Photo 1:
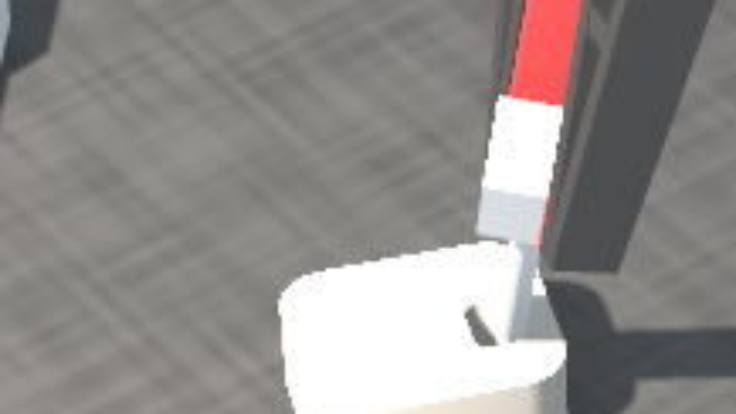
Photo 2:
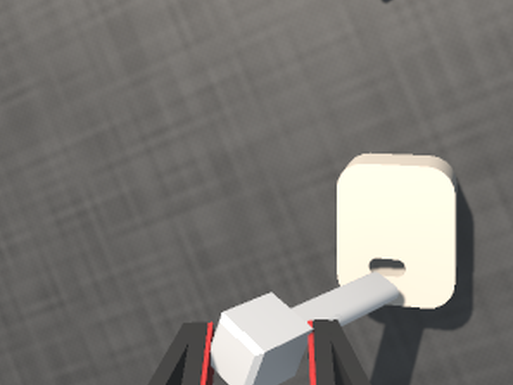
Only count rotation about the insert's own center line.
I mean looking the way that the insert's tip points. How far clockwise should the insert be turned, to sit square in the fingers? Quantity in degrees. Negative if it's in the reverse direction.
-26

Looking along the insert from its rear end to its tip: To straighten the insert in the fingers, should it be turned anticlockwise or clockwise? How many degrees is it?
Anticlockwise, 26°

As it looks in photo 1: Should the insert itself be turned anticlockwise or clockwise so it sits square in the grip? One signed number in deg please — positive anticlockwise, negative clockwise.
26
